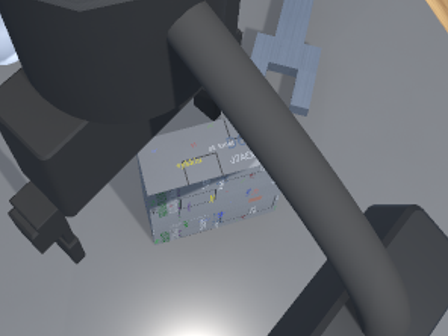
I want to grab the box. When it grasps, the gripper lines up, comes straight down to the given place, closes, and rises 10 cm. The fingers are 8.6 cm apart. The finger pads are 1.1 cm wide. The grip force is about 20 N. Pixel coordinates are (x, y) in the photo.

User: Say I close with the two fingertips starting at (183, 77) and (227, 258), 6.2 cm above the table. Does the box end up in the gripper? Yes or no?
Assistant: Yes
